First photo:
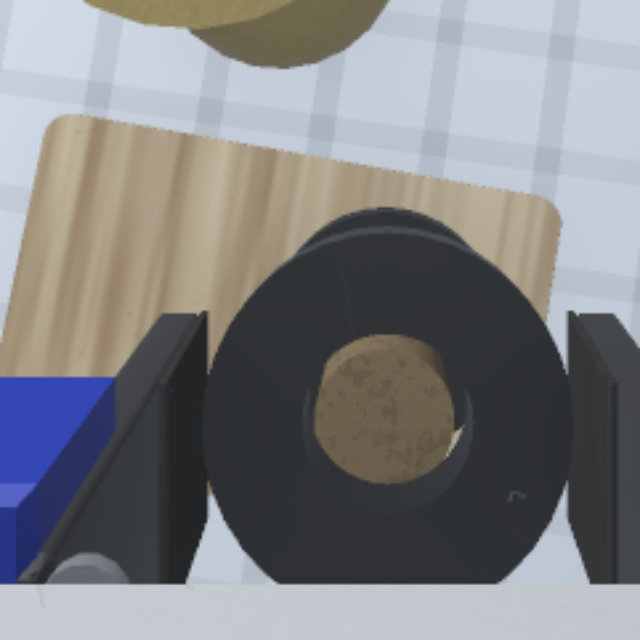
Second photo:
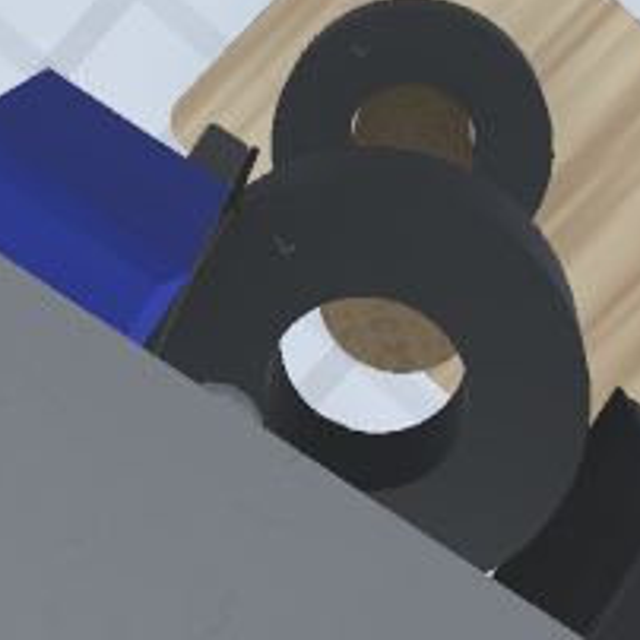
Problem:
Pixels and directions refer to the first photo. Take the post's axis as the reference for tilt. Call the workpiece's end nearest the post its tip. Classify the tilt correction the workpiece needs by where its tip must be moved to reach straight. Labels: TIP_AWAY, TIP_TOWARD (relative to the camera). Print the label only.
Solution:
TIP_TOWARD
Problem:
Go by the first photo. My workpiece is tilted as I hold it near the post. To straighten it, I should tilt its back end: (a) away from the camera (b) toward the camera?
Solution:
a
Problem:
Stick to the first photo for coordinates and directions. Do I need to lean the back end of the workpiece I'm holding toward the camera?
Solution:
No.
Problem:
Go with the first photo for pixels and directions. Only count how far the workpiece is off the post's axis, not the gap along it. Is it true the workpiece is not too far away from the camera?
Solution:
Yes
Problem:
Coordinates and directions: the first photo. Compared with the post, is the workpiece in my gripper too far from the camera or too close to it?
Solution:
It's too close to the camera.
